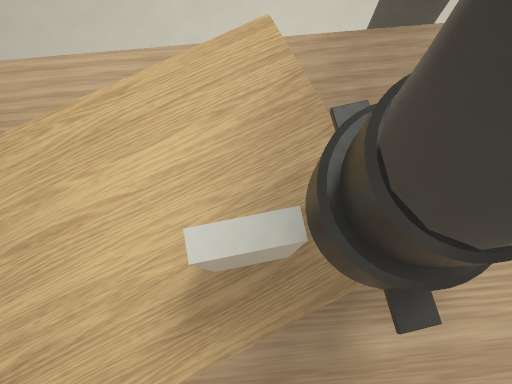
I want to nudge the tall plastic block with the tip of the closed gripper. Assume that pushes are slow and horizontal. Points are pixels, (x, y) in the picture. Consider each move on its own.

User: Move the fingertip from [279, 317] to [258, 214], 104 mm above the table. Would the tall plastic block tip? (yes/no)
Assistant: yes

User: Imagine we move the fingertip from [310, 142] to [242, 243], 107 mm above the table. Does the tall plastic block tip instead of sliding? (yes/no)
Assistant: yes
